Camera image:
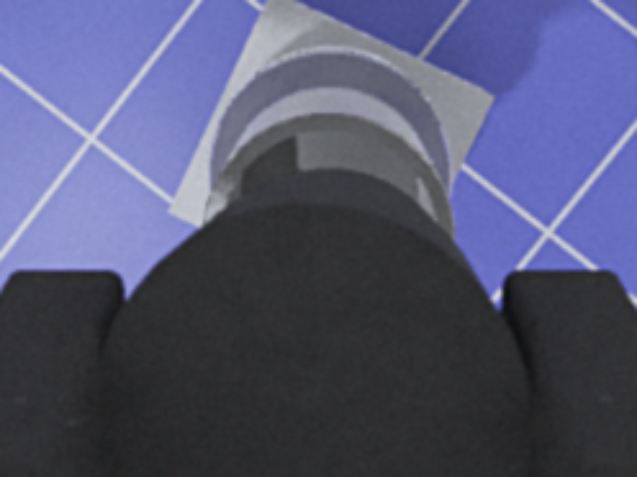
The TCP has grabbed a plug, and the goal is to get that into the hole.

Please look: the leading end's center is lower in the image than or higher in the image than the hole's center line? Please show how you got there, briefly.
Leading end at (330, 293), hole at (328, 239)
Gap along the axis ≈ 30.8 mm
Pushed straight in, it lands at (331, 218)
Its miss has a component of 21.0 px up in the image
Scale that way ≈ 7.21 px/mm
Offset = 21.0 / 7.21 = 2.9 mm
Answer: Higher

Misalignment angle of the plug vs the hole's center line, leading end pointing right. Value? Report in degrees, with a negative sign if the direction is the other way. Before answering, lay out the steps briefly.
Leading end at (330, 293)
20 mm back along its center line: (317, 375)
If it were straight, that would be at (330, 378)
The difference has a component of 13.2 px left
At about 12.56 px/mm, that's 13.2 / 12.56 = 1.1 mm
Its rear end leans asin(1.1 / 20) = 3° that way, so its leading end points right
Answer: +3
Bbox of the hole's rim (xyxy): [219, 130, 438, 346]
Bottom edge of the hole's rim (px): (328, 346)
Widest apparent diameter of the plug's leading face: 255 px
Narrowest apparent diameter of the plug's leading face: 247 px
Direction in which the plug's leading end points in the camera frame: [0.07, -0.04, 1.00]
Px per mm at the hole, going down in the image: 7.2
